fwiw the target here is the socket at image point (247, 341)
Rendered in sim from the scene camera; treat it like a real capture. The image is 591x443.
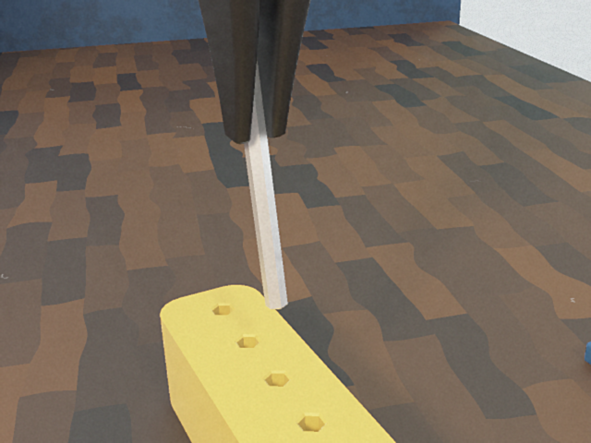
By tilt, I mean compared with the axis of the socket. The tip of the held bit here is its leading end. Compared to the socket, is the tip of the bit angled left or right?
Right.
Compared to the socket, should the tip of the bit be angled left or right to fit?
Left.
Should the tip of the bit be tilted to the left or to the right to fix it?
The tip should be tilted to the left.
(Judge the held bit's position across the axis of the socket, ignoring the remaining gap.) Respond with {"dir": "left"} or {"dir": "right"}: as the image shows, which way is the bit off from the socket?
{"dir": "right"}
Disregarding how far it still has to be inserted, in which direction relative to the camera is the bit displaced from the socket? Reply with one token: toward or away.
toward
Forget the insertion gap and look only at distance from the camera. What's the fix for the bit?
Move it away from the camera.
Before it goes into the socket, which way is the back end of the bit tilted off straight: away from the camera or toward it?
The back end is tilted 10° away from the camera.
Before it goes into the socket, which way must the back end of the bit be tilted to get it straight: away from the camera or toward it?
The back end must be tilted 10° toward the camera.
